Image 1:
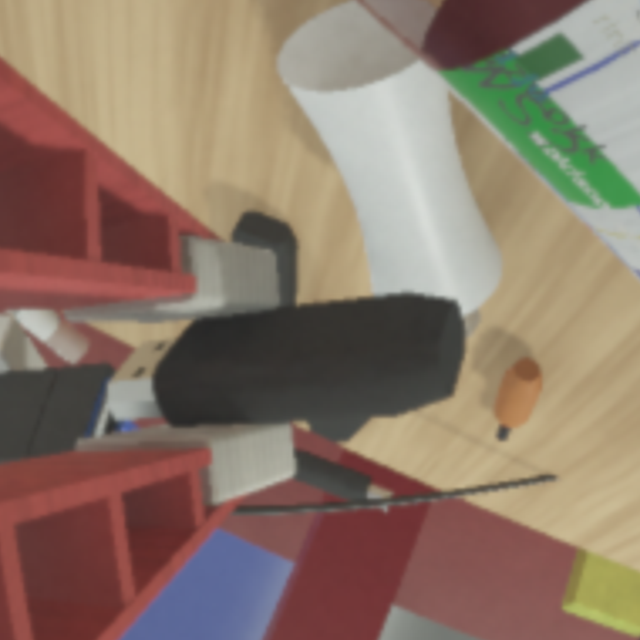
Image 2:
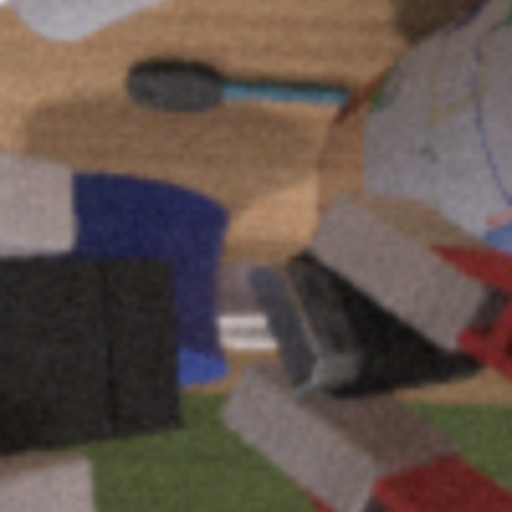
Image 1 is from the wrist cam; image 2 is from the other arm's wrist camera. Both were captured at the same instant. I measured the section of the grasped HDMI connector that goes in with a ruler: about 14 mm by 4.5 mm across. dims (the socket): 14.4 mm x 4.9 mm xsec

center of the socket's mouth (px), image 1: (106, 422)
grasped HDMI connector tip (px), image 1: (131, 375)
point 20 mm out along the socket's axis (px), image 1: (218, 417)
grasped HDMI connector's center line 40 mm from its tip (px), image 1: (410, 350)
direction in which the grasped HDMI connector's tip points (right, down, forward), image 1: [-0.96, 0.11, 0.27]
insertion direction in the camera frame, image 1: [-0.96, 0.11, 0.27]
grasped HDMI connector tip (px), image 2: (285, 324)
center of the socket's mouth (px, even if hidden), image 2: (148, 346)
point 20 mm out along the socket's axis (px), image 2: (259, 339)
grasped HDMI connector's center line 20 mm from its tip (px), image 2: (377, 318)
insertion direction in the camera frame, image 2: [-0.53, -0.02, -0.85]
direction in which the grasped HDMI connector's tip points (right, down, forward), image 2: [-0.53, -0.02, -0.85]
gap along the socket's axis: 11 mm
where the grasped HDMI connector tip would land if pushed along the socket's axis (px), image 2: (224, 327)
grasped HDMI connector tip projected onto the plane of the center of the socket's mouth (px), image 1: (72, 379)

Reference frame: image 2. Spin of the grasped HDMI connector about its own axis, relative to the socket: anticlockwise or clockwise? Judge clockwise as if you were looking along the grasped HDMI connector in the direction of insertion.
clockwise

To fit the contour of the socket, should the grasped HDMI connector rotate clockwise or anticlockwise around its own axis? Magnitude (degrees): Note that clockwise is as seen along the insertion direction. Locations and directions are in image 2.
anticlockwise, 22°

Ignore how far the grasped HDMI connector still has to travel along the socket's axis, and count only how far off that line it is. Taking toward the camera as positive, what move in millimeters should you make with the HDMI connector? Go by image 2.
-10 mm

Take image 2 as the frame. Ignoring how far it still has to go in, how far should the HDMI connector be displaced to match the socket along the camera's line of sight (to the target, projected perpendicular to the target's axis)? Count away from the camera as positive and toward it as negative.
+10 mm
